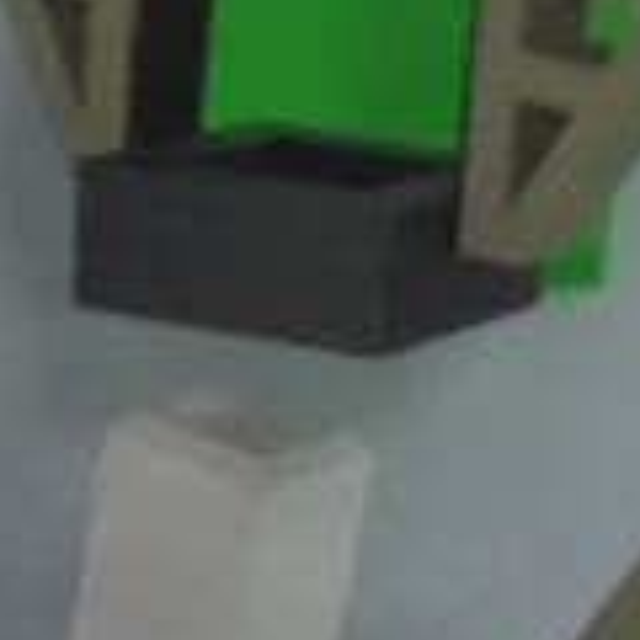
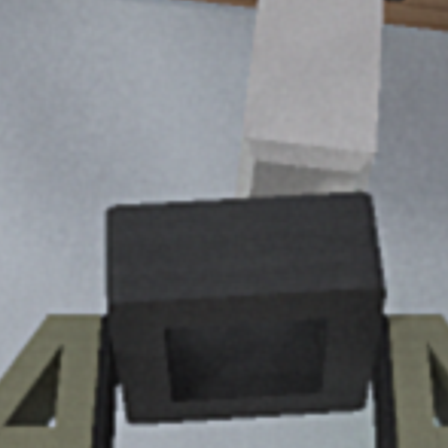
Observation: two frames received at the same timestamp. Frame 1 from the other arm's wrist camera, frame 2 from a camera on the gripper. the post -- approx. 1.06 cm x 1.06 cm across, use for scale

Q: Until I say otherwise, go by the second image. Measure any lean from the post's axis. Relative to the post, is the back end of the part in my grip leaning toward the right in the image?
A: Yes
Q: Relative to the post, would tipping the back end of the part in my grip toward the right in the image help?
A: No
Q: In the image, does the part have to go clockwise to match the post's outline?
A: Yes.
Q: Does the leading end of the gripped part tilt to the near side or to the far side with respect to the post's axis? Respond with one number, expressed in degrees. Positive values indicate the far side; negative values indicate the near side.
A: -2
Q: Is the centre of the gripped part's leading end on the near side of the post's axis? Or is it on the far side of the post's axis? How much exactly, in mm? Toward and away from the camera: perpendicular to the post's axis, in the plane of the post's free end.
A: near side, 2 mm
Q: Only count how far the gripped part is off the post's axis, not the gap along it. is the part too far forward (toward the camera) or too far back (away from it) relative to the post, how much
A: too far forward, 2 mm
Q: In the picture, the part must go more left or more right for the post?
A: More right
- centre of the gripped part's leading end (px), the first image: (313, 306)
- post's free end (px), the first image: (245, 421)
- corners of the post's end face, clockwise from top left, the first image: (141, 412), (229, 385), (347, 430), (262, 460)
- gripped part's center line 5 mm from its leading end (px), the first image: (317, 219)
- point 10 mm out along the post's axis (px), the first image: (275, 260)
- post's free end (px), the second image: (300, 198)
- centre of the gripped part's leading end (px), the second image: (239, 267)
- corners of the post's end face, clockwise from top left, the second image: (254, 160), (357, 172), (342, 233), (246, 221)
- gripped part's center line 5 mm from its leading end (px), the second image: (243, 324)
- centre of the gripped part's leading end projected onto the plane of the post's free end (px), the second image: (250, 175)
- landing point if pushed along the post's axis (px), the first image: (285, 454)
